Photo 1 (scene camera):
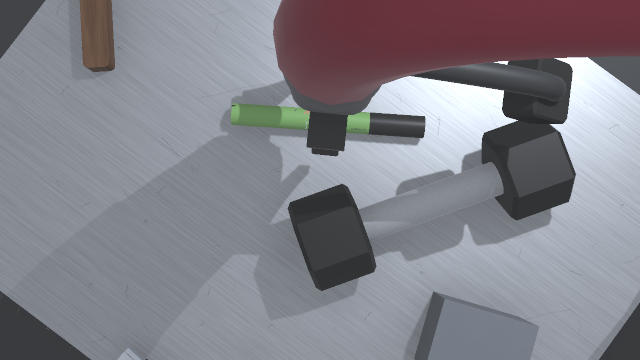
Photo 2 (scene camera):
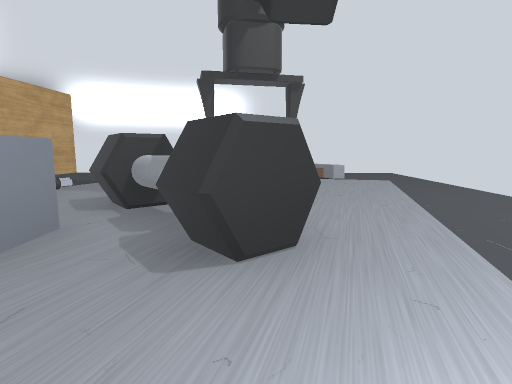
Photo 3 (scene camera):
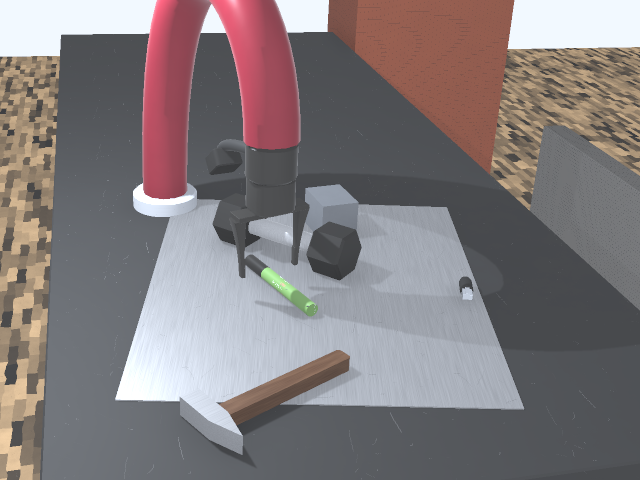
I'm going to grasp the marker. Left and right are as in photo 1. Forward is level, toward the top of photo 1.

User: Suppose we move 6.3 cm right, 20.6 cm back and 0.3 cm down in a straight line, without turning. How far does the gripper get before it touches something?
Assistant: About 2.8 cm
